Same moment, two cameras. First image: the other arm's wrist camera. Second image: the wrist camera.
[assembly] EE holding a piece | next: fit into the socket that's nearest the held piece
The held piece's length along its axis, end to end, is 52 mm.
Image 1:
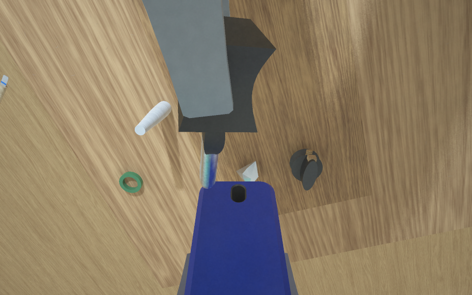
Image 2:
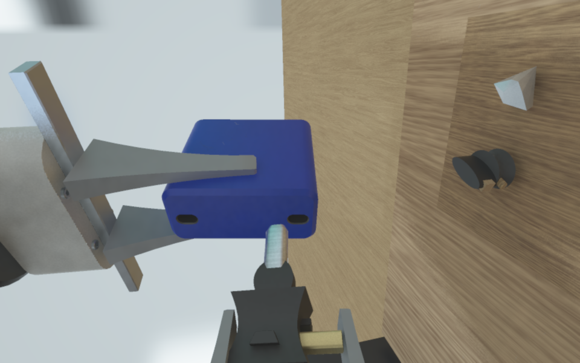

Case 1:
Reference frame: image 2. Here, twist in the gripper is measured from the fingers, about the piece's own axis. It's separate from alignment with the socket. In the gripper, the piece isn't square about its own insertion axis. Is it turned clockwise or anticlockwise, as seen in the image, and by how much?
anticlockwise, 10°

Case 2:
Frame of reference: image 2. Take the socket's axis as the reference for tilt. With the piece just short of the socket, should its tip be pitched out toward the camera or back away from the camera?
Back away from the camera

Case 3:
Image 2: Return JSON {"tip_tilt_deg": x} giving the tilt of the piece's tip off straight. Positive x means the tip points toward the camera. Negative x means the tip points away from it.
{"tip_tilt_deg": 8}

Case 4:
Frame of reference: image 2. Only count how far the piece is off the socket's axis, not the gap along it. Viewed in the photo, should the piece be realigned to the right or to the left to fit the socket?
Right

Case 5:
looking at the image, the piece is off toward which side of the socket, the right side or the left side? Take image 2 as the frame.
the left side

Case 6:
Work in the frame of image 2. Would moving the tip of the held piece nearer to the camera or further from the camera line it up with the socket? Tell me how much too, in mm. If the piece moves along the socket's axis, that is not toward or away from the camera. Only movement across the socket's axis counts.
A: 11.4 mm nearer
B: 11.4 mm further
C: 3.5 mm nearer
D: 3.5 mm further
B

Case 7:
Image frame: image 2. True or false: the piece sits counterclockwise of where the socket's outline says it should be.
True.
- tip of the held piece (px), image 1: (206,181)
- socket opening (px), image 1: (238,192)
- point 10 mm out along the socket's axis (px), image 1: (238,175)
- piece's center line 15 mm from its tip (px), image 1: (209,149)
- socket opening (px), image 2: (297,219)
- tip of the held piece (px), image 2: (277,227)
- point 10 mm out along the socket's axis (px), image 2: (298,235)
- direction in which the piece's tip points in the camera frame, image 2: [0.01, -0.73, 0.68]
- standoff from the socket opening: 15.7 mm
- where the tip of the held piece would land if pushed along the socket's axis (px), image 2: (278,201)
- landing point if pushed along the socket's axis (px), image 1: (209,210)
